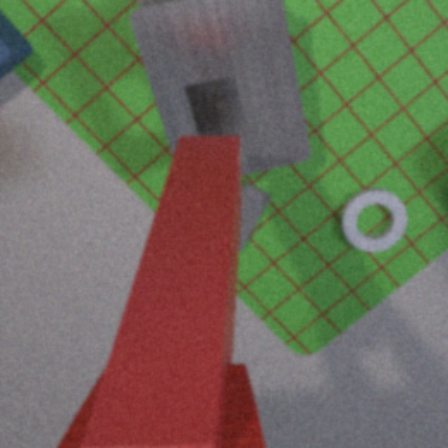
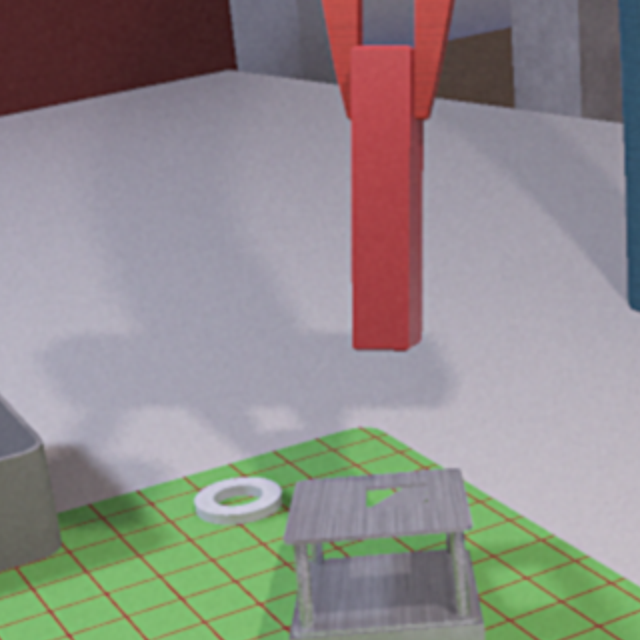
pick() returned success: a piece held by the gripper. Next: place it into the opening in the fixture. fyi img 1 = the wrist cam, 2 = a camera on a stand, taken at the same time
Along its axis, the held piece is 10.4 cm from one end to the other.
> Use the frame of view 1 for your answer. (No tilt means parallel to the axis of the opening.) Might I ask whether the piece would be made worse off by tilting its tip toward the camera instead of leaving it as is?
Yes

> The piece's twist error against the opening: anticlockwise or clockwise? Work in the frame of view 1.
The twist error is clockwise.

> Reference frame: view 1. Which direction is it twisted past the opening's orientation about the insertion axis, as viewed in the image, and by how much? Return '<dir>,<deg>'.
clockwise,11

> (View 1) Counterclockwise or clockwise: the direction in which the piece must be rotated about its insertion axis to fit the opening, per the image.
counterclockwise

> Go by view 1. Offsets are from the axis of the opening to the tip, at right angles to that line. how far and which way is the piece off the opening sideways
1.4 mm left

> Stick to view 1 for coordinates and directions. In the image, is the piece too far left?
Yes

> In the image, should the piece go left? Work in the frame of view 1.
No

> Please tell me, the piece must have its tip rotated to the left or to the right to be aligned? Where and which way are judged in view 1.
To the left.
